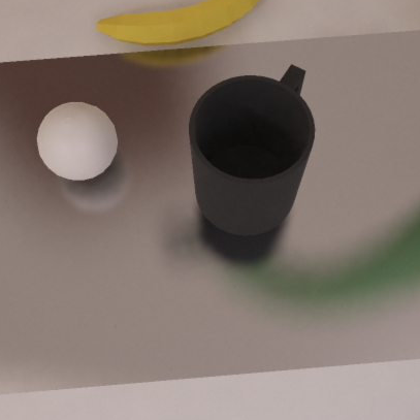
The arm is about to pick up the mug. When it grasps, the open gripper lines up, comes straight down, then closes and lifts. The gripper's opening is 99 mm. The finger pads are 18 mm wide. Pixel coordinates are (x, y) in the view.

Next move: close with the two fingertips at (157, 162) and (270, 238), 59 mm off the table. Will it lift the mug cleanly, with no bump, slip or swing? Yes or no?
No
